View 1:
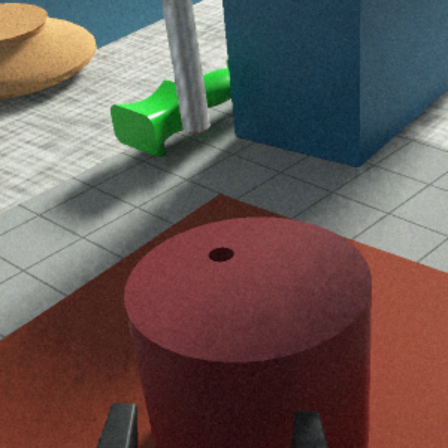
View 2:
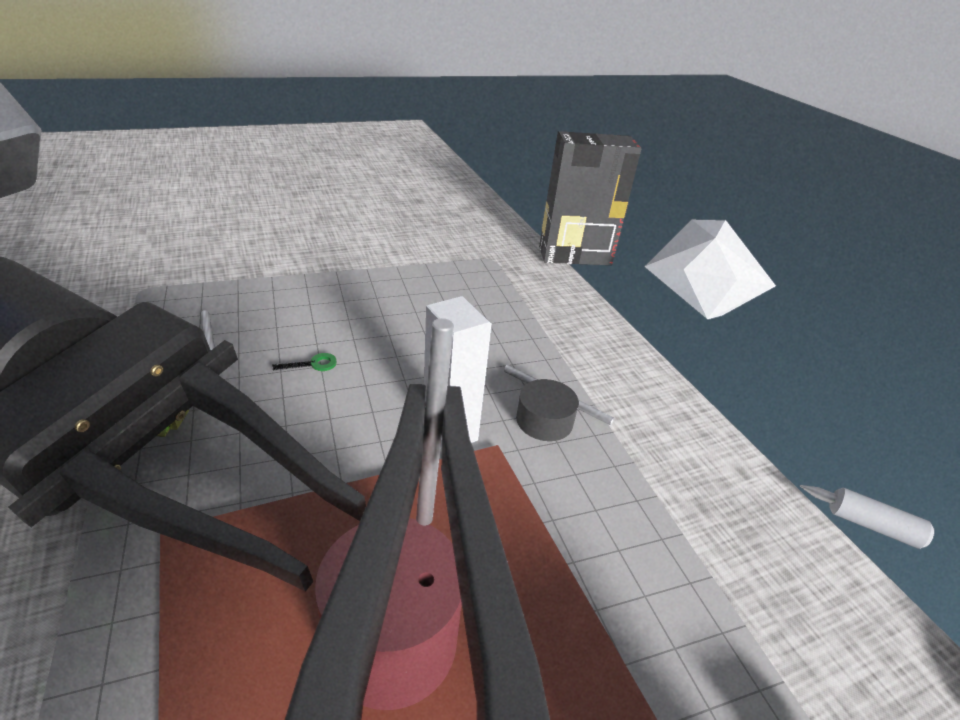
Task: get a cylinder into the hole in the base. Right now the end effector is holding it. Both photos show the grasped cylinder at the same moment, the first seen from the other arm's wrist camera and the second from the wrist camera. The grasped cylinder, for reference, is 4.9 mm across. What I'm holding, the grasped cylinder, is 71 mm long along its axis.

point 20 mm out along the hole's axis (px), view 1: (210, 164)
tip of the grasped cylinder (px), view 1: (196, 127)
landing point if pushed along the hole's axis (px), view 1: (213, 262)
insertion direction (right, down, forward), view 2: [-0.08, 0.78, 0.62]
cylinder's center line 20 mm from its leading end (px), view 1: (178, 12)
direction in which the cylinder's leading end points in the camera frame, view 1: [0.08, 0.77, 0.64]
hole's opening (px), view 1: (221, 254)
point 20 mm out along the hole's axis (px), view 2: (428, 543)
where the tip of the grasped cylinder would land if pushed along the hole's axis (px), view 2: (422, 572)
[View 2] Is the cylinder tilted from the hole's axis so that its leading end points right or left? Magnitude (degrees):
left, 2 degrees
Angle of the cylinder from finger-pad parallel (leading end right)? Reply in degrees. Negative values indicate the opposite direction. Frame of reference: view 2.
-2
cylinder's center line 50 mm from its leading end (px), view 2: (436, 393)
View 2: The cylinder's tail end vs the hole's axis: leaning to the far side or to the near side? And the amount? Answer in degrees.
far side, 1 degree
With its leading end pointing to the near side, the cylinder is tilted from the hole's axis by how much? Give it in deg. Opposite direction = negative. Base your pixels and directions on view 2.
1
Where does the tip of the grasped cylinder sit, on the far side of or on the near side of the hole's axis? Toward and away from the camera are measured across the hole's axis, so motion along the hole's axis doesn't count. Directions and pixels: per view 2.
far side
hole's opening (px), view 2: (426, 579)
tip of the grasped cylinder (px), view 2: (424, 519)
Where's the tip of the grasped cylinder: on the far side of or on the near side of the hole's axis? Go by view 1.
near side
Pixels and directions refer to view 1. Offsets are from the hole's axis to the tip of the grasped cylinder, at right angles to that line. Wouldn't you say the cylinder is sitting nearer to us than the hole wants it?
Yes
